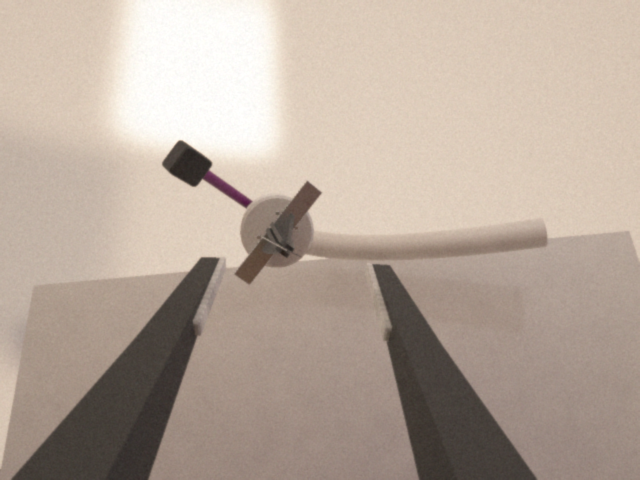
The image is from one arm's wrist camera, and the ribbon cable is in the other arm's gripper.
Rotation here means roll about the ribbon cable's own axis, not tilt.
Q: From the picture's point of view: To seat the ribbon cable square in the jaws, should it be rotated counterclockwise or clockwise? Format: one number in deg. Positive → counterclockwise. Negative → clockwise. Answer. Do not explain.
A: -11
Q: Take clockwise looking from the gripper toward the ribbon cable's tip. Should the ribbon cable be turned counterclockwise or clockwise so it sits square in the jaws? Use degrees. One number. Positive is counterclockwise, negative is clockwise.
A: 11
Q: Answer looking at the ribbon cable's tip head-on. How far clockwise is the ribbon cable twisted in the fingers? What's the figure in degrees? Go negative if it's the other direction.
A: -11
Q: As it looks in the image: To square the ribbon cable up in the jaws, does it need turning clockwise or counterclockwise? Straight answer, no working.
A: clockwise
